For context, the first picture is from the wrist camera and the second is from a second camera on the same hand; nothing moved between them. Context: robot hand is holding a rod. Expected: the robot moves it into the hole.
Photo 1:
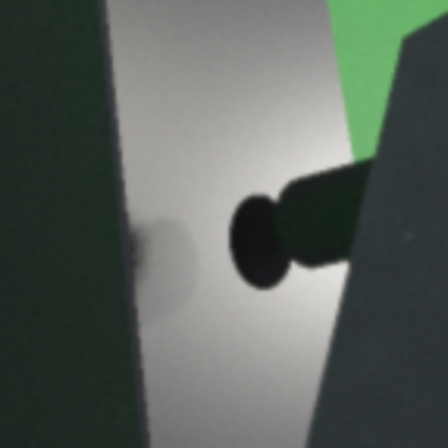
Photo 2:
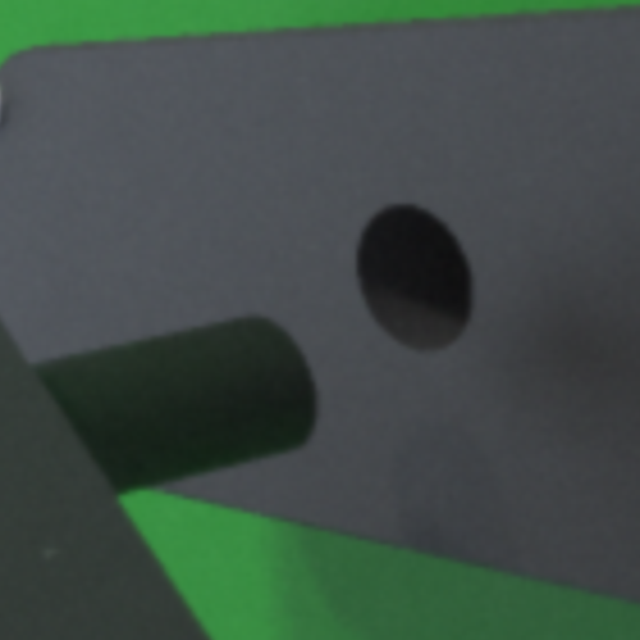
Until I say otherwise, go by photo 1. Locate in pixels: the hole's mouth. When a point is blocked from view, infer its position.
[261, 241]
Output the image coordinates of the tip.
[307, 222]
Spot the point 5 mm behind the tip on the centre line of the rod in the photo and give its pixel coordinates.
[338, 214]
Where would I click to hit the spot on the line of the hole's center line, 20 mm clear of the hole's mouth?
[387, 220]
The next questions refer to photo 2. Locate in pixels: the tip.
[268, 383]
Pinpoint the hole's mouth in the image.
[413, 277]
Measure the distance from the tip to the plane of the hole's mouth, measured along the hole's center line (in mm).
13.7
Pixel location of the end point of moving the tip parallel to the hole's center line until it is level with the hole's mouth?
[410, 359]
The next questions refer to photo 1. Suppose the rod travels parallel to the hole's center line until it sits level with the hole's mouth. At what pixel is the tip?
[223, 236]
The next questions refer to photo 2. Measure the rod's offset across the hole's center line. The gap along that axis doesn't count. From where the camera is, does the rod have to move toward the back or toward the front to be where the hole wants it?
front
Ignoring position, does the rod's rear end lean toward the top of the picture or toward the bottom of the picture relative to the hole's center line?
down
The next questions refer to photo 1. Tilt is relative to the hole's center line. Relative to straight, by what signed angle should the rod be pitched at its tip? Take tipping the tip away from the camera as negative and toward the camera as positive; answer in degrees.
+4°
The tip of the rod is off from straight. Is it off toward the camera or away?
away
